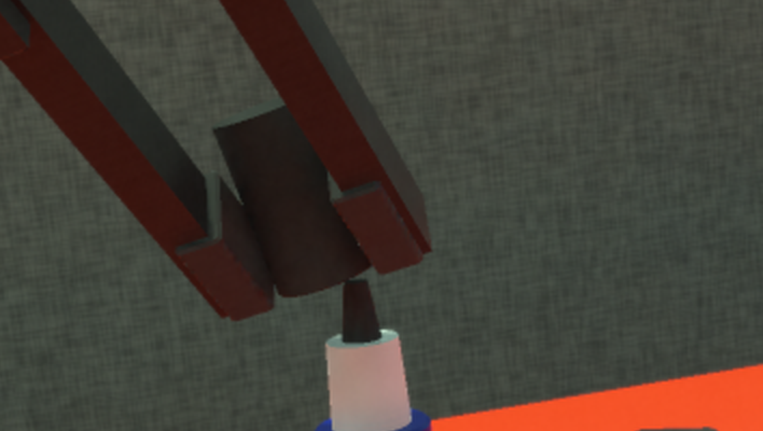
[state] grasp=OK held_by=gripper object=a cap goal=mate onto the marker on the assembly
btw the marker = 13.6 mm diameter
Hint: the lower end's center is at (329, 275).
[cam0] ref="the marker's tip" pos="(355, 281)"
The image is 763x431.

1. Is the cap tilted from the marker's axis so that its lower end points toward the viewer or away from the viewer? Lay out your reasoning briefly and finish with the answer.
If it were straight, the cap would be seen about 80° from end-on
It's seen about 78° from end-on
Its back end leans 80 - 78 = 2° toward the viewer, so its lower end points away from the viewer
Answer: away
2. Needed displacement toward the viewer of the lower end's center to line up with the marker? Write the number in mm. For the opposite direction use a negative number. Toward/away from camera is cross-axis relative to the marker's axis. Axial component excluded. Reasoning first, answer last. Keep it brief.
Lower end at (329, 275), marker at (355, 281)
Gap along the axis ≈ 2.2 mm
Pushed straight on, it lands at (330, 288)
Its miss has a component of 4.8 px toward the viewer
Scale that way ≈ 1.12 px/mm
Offset = 4.8 / 1.12 = 4.3 mm
Answer: -4.3
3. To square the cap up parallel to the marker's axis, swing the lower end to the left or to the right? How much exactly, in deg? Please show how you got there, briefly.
Lower end at (329, 275)
20 mm back along its center line: (284, 161)
If it were straight, that would be at (314, 153)
The difference has a component of 30.4 px to the left
At about 6.29 px/mm, that's 30.4 / 6.29 = 4.8 mm
Its back end leans asin(4.8 / 20) = 14° that way, so its lower end points to the right
Answer: left, 14 deg
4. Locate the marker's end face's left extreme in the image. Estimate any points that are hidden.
(343, 282)
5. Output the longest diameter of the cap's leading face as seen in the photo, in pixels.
108 px
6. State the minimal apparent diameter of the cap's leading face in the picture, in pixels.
23 px
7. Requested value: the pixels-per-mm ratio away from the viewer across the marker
1.1
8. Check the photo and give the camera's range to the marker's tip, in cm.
23.5 cm
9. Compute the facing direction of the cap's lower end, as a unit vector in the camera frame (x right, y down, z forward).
[0.34, 0.91, 0.24]
